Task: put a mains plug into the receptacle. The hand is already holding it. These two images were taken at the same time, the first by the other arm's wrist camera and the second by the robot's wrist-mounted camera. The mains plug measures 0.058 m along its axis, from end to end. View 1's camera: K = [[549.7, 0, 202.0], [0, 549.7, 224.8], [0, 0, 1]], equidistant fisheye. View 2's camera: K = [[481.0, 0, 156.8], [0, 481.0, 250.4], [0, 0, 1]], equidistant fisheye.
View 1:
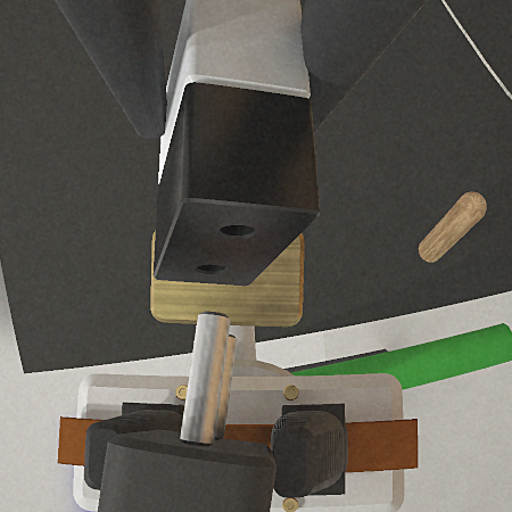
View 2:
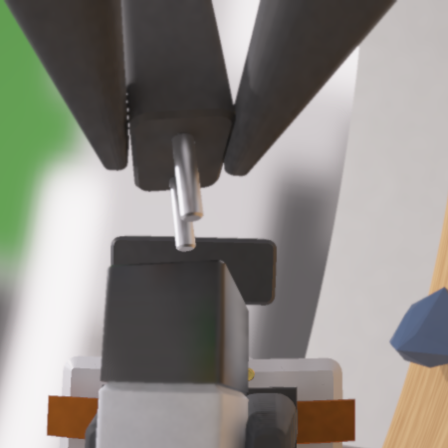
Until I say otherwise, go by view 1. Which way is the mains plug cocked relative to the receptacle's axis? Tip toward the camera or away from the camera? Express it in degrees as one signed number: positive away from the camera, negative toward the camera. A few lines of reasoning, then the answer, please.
If it were straight, the mains plug would be seen about 79° from end-on
It's seen about 81° from end-on
Its rear end leans 81 - 79 = 2° away from the camera, so its tip points toward the camera
Answer: -2
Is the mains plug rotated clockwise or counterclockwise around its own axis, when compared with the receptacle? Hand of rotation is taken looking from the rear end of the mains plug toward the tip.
counterclockwise
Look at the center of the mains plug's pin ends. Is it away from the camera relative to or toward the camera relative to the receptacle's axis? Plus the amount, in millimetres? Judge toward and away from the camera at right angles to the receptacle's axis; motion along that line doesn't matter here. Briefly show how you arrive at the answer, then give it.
Tip at (220, 325), receptacle at (223, 252)
Gap along the axis ≈ 12.4 mm
Pushed straight in, it lands at (221, 247)
Its miss has a component of 5.2 px toward the camera
Scale that way ≈ 2.06 px/mm
Offset = 5.2 / 2.06 = 2.5 mm
Answer: 2.5 mm toward
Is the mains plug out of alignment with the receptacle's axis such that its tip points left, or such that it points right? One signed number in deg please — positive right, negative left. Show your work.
Tip at (220, 325)
20 mm back along its center line: (201, 458)
If it were straight, that would be at (218, 459)
The difference has a component of 16.7 px left
At about 6.94 px/mm, that's 16.7 / 6.94 = 2.4 mm
Its rear end leans asin(2.4 / 20) = 7° that way, so its tip points right
Answer: +7
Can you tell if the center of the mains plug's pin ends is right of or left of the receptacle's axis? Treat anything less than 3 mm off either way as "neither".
neither
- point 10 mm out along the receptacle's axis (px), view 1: (222, 313)
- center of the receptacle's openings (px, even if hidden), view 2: (189, 291)
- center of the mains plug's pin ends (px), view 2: (189, 235)
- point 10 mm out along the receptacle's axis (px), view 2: (190, 242)
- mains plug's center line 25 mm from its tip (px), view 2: (176, 129)
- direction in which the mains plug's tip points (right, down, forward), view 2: [0.08, 0.95, -0.29]
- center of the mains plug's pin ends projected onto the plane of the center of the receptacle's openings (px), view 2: (187, 294)
